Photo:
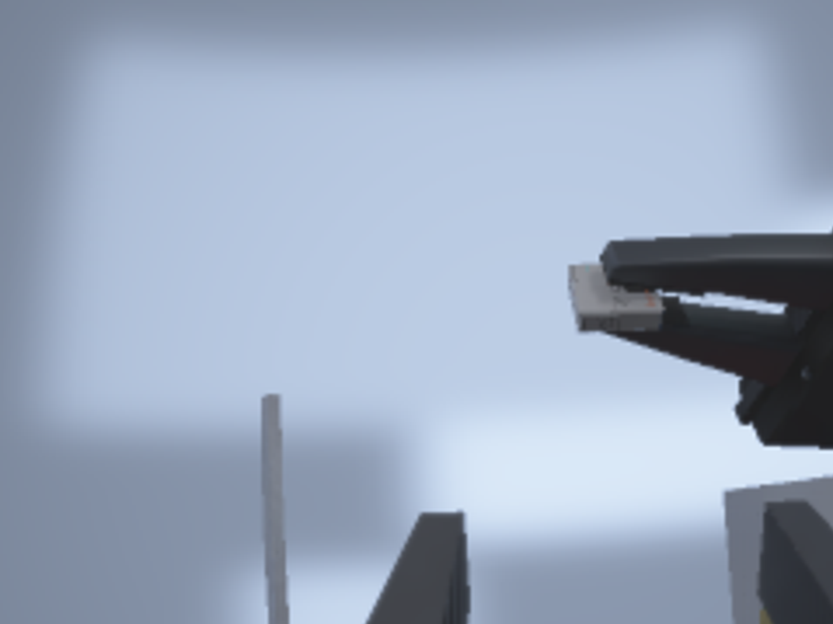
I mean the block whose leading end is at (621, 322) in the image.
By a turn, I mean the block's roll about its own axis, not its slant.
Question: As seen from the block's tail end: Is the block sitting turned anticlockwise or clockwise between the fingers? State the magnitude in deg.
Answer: Clockwise, 14.2°
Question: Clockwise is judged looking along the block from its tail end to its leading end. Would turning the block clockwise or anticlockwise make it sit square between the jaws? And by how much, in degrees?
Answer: Anticlockwise, 14.2°
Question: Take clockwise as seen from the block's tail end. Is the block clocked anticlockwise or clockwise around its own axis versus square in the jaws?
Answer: Clockwise
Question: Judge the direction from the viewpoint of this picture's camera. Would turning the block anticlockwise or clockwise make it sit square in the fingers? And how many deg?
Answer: Clockwise, 14.2°
